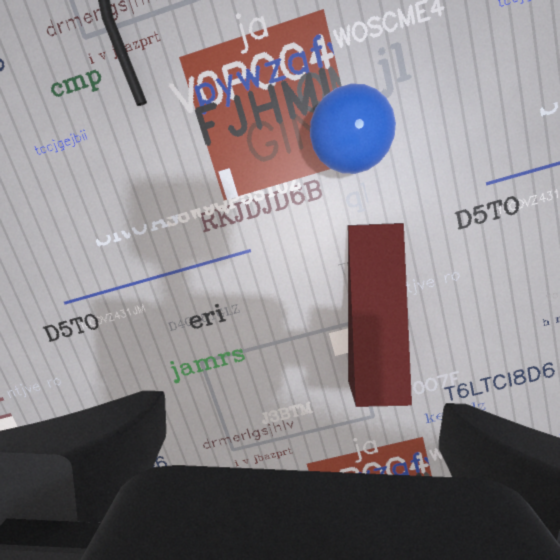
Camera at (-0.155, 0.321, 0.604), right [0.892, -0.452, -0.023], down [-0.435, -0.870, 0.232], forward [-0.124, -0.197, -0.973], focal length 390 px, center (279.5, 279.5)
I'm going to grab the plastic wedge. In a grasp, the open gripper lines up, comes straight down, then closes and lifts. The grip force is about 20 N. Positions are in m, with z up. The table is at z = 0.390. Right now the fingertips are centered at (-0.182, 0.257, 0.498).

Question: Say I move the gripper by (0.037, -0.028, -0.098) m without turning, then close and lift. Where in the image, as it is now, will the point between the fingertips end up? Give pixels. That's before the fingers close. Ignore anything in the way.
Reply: (378, 330)

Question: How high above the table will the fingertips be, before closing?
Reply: 0.010 m

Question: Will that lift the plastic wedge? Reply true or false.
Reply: true
